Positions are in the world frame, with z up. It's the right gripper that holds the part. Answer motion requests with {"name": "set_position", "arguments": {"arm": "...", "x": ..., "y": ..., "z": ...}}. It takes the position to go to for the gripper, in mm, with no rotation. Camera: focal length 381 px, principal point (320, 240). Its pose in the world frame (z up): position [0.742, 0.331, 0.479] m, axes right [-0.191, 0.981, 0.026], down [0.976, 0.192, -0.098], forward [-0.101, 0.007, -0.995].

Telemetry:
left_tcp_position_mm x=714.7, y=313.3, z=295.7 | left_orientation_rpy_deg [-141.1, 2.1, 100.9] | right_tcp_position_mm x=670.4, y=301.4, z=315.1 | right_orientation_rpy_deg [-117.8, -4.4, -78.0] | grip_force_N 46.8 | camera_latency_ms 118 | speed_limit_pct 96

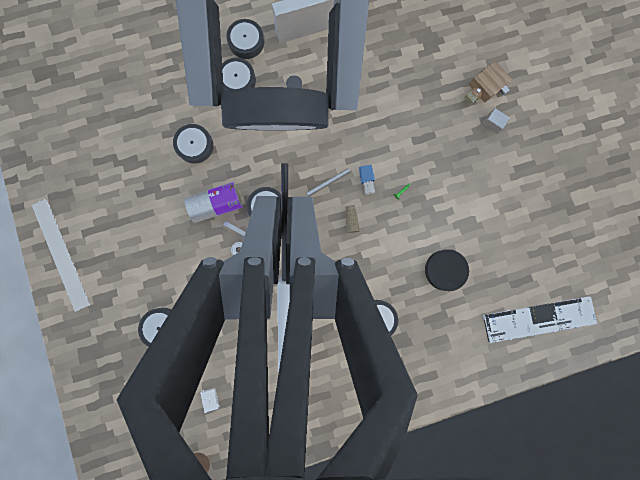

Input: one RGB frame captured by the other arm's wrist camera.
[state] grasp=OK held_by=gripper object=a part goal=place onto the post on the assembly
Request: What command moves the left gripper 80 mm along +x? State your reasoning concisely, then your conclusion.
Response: Now at x=714.7, y=313.3, z=295.7
Move by x=80.0, y=0.0, z=0.0
x: 714.7 + 80.0 = 794.7
y: 313.3 + 0.0 = 313.3
z: 295.7 + 0.0 = 295.7
Final answer: {"name": "set_position", "arguments": {"arm": "left", "x": 794.7, "y": 313.3, "z": 295.7}}
